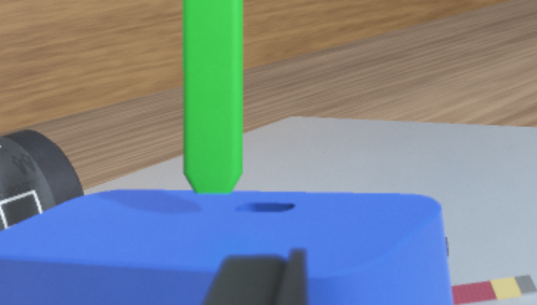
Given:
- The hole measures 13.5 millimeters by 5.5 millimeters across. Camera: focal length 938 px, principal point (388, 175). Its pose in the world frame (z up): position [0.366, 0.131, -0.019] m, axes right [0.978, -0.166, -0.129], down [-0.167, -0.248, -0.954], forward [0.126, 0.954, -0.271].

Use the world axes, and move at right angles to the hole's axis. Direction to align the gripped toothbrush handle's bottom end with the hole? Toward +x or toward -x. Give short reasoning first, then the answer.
Move to the right ≈ 9.5 mm, along [1.00, 0.03, 0.00]
Move away from the viewer ≈ 2.1 mm, along [-0.03, 1.00, 0.00]
x: 9.5 × 1.0 + 2.1 × -0.03 = 9.4 mm
=> +x

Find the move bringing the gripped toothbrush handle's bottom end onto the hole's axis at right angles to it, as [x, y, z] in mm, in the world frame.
[9.4, 2.4, 0.0]

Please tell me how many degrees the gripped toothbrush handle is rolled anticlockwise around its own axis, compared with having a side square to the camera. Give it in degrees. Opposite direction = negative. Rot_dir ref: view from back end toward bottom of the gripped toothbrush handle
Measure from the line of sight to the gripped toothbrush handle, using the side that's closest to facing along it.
-15

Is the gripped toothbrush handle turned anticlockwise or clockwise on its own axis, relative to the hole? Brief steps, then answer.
Across its bottom, its midline runs from (195, 193) to (230, 193)
Matched to the hole, that would run from (198, 193) to (227, 193)
So it's rolled about 22° anticlockwise
=> Anticlockwise

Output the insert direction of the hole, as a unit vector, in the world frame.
[0.00, 0.00, -1.00]

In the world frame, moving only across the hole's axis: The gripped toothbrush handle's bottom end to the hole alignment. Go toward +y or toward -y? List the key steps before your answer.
Move to the right ≈ 9.5 mm, along [1.00, 0.03, 0.00]
Move away from the viewer ≈ 2.1 mm, along [-0.03, 1.00, 0.00]
y: 9.5 × 0.03 + 2.1 × 1.0 = 2.4 mm
=> +y

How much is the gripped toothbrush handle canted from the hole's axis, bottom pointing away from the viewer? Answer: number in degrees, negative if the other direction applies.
-13

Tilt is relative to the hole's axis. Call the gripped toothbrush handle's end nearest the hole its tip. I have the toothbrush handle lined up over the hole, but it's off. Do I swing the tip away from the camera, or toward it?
Away from the camera.

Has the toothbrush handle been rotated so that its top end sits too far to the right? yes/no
yes

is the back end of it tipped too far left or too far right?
right

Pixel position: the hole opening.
(264, 207)

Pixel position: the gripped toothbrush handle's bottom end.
(212, 193)

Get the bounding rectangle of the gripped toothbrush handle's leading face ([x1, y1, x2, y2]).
[195, 193, 230, 193]

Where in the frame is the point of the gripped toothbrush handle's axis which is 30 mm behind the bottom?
(212, 38)

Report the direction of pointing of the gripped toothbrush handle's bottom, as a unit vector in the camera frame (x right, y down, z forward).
[0.00, 1.00, 0.02]

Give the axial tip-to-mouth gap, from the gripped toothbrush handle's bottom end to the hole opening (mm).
5.2 mm

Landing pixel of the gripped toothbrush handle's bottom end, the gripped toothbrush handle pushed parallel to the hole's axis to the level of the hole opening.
(217, 218)

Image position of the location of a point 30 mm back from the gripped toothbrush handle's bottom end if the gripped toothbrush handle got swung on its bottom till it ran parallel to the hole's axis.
(184, 40)

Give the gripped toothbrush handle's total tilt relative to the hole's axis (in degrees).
16°
